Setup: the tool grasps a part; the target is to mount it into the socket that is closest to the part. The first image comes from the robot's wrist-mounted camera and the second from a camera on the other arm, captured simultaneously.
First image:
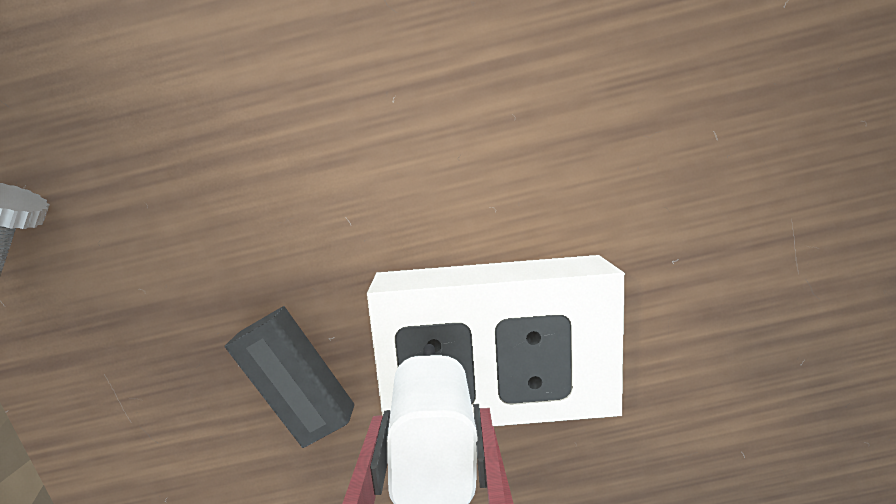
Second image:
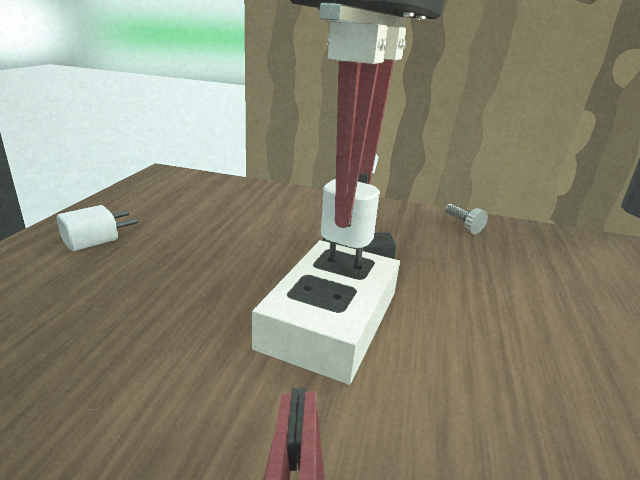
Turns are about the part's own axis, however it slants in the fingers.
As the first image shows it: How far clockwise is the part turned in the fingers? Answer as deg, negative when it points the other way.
6
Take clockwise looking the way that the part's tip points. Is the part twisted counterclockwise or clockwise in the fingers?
clockwise
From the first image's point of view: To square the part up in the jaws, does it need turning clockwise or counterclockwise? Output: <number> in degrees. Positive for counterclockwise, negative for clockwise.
6
